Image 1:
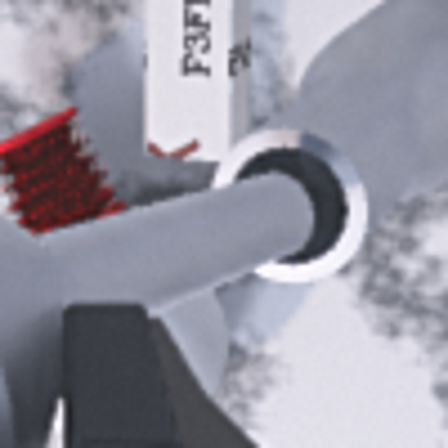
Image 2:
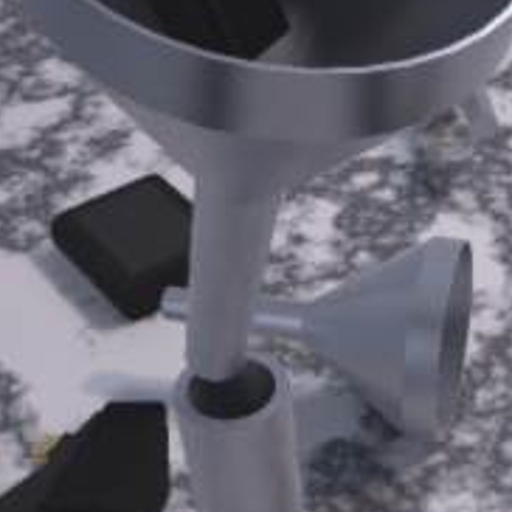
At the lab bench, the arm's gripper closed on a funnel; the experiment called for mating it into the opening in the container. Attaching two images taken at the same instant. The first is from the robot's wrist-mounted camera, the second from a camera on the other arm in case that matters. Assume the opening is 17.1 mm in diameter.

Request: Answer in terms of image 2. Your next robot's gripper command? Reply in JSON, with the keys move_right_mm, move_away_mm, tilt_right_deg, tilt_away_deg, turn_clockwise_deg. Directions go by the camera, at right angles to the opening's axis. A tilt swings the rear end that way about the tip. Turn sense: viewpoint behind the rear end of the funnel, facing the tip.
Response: {"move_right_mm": 2.0, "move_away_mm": 0.4, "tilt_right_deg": -10, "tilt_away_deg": 14, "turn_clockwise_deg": 0}
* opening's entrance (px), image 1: [287, 206]
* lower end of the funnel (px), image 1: [277, 214]
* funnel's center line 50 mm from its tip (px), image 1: [26, 303]
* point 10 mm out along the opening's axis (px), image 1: [266, 227]
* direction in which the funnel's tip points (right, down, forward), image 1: [0.67, -0.23, 0.71]
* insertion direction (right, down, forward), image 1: [0.42, -0.31, 0.85]
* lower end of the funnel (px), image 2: [214, 356]
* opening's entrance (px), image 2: [231, 387]
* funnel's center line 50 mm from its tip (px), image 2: [241, 164]
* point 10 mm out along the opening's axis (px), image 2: [225, 348]
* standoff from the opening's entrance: 8.9 mm
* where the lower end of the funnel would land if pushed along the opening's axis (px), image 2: [220, 390]
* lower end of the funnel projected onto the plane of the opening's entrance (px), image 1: [296, 195]
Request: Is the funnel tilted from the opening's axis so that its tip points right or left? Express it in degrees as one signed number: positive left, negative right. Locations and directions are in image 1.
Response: -17
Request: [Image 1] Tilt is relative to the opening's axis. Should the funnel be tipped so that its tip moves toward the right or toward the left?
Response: Its tip should move toward the left.
